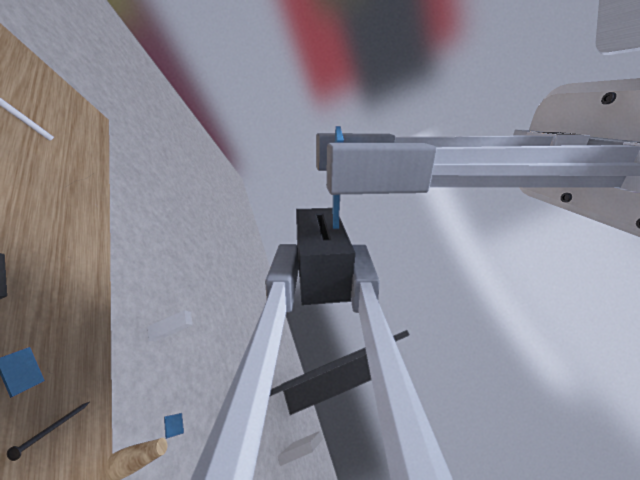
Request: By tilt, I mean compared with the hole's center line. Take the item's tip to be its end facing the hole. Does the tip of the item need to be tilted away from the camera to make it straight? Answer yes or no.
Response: no

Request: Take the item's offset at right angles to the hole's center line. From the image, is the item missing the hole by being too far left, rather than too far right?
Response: No

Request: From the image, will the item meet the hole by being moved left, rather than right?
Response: Yes

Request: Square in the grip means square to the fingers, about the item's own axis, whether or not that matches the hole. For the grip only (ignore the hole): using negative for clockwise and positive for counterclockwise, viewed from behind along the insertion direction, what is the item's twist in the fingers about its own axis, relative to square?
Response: -8°

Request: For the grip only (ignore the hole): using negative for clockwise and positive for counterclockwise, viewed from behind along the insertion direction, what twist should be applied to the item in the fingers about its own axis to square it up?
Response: 8°

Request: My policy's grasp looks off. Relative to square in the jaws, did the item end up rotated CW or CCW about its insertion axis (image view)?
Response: CW

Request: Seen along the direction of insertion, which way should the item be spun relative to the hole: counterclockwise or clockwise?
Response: It should be spun counterclockwise.
